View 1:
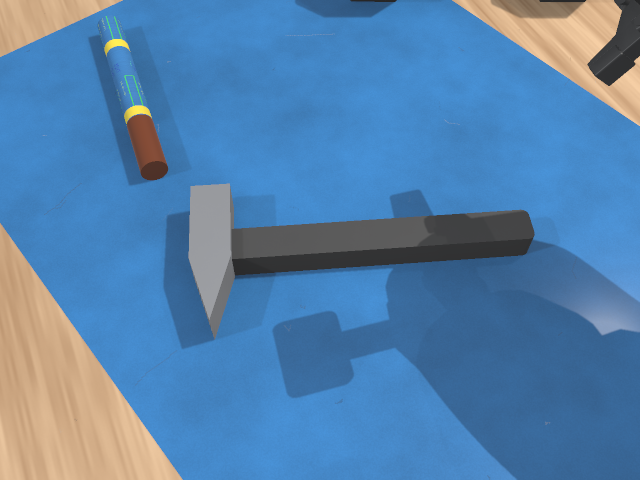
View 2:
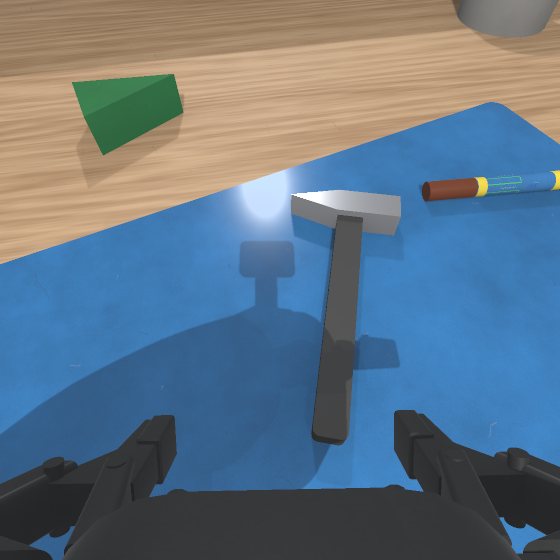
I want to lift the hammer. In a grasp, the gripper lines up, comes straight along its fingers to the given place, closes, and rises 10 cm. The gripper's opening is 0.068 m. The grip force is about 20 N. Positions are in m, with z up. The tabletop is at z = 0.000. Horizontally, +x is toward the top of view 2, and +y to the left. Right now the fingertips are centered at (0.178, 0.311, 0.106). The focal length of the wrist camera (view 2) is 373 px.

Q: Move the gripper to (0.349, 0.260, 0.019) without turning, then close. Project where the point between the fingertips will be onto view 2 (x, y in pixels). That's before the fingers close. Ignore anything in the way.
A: (350, 216)

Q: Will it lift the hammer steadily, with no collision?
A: No.
